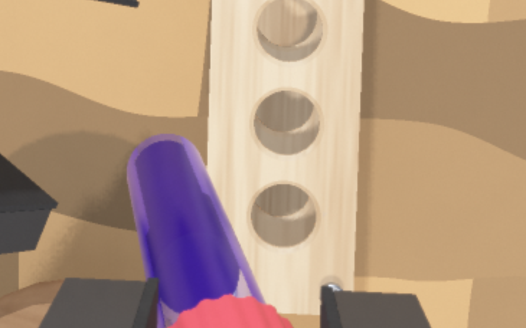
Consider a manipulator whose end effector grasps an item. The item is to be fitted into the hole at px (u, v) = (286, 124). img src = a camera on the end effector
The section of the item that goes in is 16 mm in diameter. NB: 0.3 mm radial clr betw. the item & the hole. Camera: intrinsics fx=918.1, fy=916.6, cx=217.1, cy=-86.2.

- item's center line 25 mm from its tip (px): (179, 216)
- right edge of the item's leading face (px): (198, 167)
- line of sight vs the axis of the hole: 15.2°
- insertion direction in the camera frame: [0.04, -0.04, 1.00]
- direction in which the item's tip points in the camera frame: [-0.16, -0.07, 0.98]
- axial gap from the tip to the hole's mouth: 41 mm
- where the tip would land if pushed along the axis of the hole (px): (179, 118)

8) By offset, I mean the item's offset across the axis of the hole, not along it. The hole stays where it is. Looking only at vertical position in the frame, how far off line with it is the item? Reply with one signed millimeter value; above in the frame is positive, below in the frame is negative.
+1 mm

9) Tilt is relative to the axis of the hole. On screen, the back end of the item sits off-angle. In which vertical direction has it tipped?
Down
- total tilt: 11.7°
